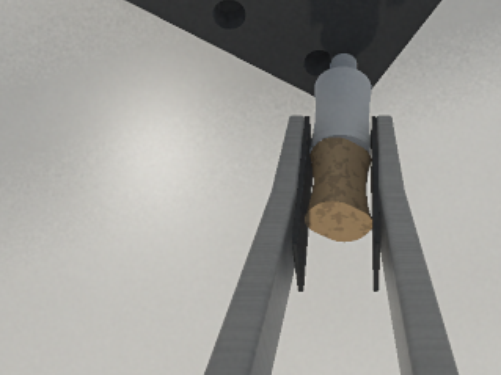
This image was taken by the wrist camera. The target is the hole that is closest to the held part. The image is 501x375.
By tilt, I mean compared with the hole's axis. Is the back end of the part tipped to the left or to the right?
left

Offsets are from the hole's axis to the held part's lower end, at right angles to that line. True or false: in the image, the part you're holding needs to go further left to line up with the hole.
True

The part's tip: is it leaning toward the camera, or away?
toward

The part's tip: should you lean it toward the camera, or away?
away
